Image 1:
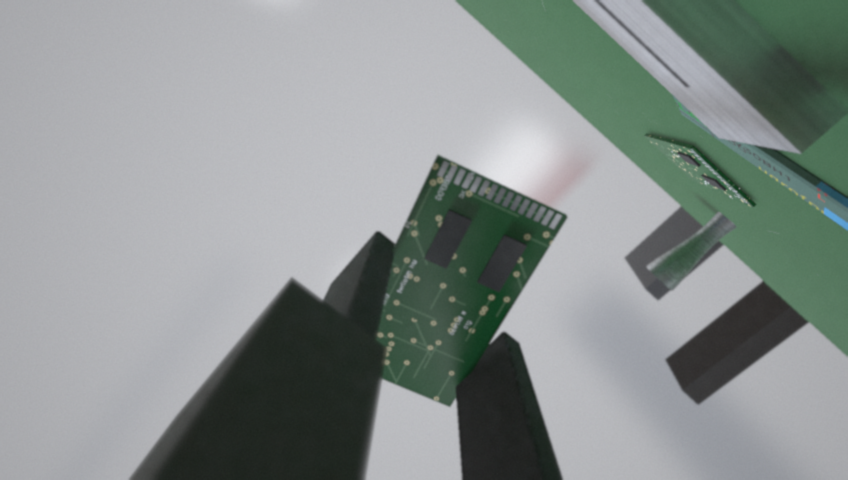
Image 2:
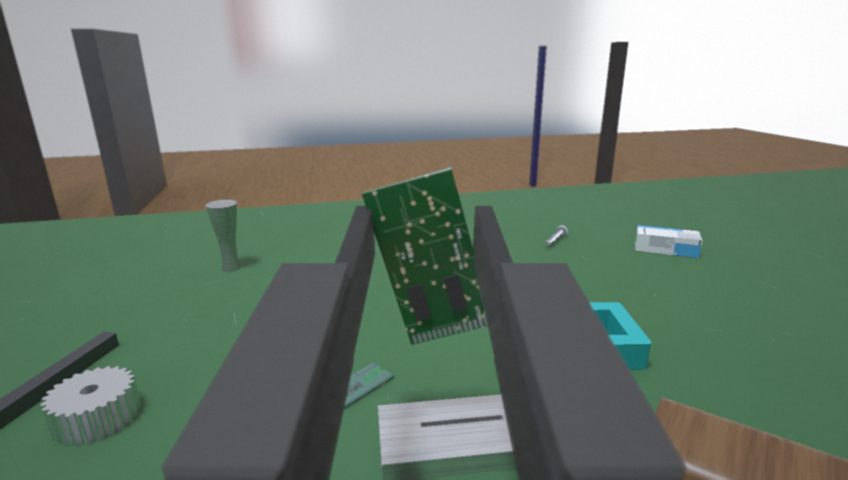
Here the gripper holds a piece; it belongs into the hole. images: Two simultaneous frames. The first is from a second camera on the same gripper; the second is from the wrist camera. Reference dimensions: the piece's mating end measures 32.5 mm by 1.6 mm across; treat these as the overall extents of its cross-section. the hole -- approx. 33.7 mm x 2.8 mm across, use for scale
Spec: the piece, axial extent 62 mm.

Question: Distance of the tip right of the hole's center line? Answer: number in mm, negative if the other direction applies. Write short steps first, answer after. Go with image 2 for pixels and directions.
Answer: Tip at (452, 334), hole at (462, 420)
Gap along the axis ≈ 38.3 mm
Pushed straight in, it lands at (450, 415)
Its miss has a component of 11.5 px left
Scale that way ≈ 2.47 px/mm
Offset = 11.5 / 2.47 = 4.7 mm
Answer: -4.7
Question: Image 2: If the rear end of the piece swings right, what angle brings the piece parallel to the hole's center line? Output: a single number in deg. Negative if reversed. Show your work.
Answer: Tip at (452, 334)
50 mm back along its center line: (415, 212)
If it were straight, that would be at (454, 208)
The difference has a component of 38.6 px left
At about 2.85 px/mm, that's 38.6 / 2.85 = 13.5 mm
Its rear end leans asin(13.5 / 50) = 16° that way, so its tip points right
Answer: 16
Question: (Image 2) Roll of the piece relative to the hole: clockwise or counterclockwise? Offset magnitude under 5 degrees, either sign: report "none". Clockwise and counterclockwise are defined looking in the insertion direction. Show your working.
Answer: Across its tip, its midline runs from (411, 344) to (493, 323)
Matched to the hole, that would run from (411, 347) to (492, 321)
So it's rolled about 7° clockwise
Answer: Clockwise
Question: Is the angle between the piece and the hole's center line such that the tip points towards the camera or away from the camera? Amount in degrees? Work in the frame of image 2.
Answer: Towards, 2 degrees
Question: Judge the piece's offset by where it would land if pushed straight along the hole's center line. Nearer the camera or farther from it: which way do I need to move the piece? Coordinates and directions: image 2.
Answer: Nearer the camera.
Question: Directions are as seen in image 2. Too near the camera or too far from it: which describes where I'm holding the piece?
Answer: Too far from it.
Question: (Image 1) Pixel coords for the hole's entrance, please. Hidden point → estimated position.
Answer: (625, 27)
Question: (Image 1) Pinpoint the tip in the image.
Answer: (503, 185)
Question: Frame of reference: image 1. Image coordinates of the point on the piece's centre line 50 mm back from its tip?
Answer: (413, 351)
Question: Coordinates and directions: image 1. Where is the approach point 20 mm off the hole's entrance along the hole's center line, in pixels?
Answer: (550, 109)
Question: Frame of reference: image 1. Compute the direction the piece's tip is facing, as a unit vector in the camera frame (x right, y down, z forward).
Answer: [0.41, -0.83, -0.39]
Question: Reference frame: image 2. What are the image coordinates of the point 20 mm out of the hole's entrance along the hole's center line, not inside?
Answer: (463, 379)
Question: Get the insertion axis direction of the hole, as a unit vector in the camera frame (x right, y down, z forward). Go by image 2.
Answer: [0.01, 0.94, 0.35]
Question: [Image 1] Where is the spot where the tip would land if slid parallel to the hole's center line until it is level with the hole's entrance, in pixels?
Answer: (635, 43)
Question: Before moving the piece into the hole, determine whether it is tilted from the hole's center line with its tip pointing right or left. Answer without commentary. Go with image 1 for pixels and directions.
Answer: Left
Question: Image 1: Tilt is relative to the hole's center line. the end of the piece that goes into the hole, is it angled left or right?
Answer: left
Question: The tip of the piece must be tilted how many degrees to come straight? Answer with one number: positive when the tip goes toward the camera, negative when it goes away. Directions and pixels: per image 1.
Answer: -6°
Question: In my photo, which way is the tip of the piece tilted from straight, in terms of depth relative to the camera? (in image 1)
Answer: Toward the camera
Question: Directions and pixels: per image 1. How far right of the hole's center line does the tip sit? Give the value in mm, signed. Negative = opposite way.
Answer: 3.6
